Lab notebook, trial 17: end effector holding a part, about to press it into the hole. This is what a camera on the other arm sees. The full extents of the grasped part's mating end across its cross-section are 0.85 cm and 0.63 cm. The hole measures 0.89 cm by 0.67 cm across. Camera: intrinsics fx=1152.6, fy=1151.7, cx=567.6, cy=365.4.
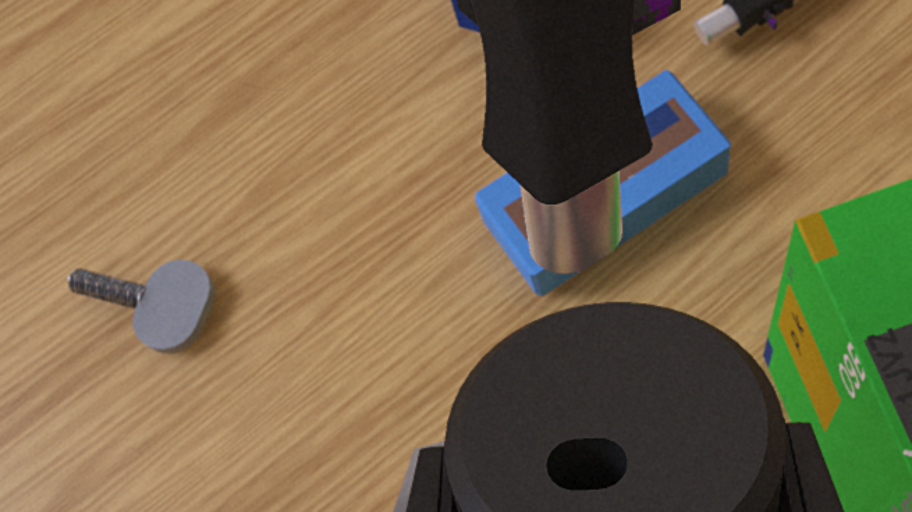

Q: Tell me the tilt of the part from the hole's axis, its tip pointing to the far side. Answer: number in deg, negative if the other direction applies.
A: 0
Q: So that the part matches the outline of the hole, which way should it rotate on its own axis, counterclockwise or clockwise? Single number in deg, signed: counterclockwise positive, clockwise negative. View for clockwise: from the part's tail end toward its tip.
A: -35
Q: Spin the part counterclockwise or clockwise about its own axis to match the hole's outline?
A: clockwise
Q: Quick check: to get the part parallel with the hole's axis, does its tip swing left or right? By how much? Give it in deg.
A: 0°
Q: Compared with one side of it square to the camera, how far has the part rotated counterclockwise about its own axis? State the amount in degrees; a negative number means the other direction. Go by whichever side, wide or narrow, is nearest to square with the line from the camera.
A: +32
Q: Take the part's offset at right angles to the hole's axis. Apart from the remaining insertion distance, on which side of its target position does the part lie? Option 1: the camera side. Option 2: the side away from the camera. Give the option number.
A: 2
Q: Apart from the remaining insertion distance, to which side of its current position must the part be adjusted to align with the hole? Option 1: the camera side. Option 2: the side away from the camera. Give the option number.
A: 1
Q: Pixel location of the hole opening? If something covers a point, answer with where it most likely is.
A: (586, 463)
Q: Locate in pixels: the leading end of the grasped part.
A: (576, 242)
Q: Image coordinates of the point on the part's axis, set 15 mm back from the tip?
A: (563, 107)
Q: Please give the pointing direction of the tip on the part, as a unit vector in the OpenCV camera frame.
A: [0.07, 0.60, 0.79]
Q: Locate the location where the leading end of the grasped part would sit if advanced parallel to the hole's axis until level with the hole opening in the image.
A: (596, 451)
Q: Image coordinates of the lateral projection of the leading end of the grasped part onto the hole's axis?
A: (563, 255)
